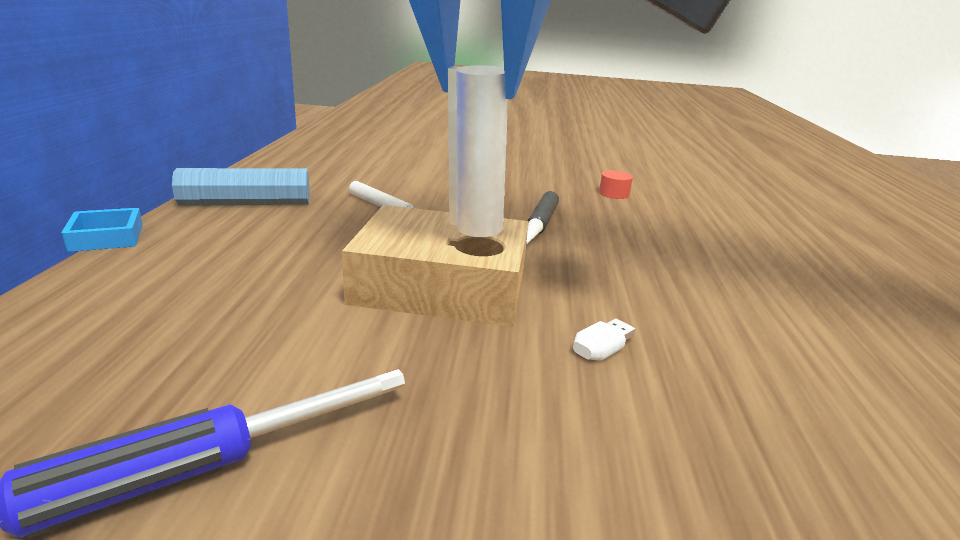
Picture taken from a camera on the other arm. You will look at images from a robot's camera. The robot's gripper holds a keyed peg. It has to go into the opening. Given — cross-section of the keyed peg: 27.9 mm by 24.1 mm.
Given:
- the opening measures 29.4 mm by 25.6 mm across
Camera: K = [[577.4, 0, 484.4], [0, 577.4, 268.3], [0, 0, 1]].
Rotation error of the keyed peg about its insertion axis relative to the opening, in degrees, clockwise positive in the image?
+13.4
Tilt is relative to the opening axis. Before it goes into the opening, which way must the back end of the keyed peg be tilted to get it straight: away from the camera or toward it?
The back end must be tilted 2.9° away from the camera.
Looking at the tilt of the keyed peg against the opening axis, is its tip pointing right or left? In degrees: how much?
2.6 degrees right
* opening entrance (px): (479, 245)
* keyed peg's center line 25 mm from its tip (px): (480, 181)
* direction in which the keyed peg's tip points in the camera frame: [-0.02, 0.87, 0.48]
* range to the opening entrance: 30.5 cm
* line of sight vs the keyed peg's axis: 65.2 degrees
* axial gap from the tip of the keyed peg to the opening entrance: 10.4 mm
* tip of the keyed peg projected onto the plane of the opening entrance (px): (478, 245)
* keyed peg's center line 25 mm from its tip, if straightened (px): (482, 180)
